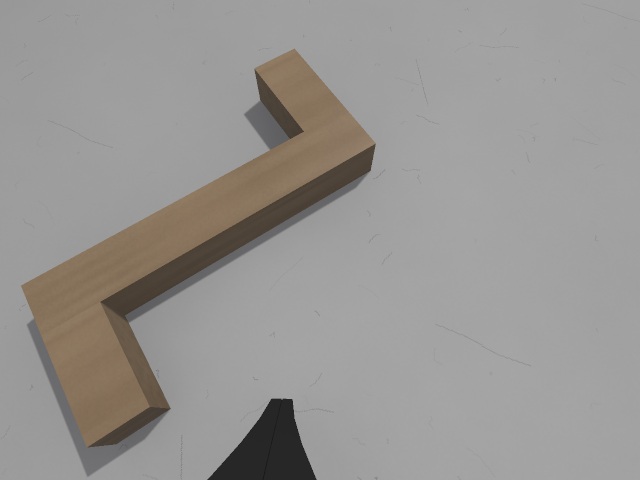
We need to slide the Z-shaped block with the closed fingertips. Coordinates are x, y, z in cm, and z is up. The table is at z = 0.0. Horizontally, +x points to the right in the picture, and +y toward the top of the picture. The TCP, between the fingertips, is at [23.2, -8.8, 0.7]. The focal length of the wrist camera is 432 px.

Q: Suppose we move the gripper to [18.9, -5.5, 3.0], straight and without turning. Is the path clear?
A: Yes.
